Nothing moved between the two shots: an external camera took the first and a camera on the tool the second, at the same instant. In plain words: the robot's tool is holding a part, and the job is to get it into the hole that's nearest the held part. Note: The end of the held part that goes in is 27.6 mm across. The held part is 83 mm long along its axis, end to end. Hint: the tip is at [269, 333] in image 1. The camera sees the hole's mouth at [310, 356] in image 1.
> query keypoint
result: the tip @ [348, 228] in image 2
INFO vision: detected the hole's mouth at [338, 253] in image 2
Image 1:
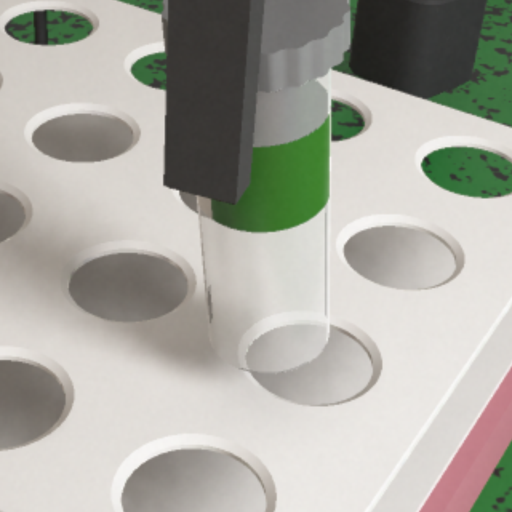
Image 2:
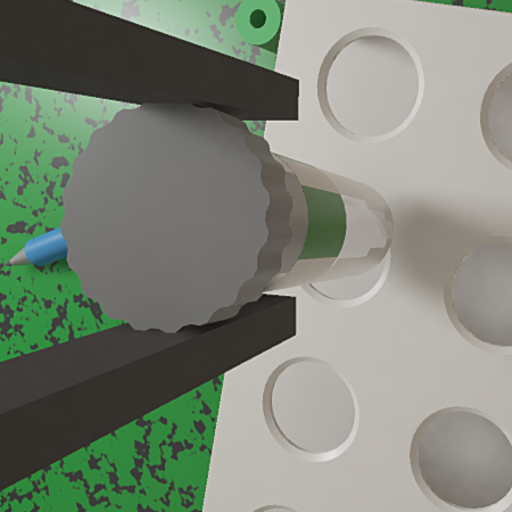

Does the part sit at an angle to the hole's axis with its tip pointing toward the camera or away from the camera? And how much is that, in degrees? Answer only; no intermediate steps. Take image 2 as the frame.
away, 6°
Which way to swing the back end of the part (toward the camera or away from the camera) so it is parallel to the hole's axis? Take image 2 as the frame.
away
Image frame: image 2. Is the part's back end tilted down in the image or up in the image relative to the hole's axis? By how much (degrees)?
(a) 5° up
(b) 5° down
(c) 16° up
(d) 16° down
a
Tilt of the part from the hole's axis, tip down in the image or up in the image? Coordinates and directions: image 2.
down
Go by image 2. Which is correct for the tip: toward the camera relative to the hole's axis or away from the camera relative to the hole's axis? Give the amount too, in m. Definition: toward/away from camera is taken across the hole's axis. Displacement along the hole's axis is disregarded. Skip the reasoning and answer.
toward, 0.0104 m
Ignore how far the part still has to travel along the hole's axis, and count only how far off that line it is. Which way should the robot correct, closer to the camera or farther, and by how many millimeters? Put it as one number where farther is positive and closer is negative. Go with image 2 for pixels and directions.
+10.4 mm
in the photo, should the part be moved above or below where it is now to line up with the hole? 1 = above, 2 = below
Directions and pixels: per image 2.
2
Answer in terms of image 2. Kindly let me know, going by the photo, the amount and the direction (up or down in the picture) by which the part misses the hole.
Up, 6.5 mm
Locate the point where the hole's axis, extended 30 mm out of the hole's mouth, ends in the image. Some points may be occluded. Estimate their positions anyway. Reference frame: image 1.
[323, 255]
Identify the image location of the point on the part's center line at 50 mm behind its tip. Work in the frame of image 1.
[261, 154]
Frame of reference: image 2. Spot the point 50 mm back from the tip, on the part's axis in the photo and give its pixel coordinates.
[267, 222]
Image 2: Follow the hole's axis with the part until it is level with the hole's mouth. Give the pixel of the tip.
[363, 225]
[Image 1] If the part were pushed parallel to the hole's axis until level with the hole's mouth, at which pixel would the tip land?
[265, 370]
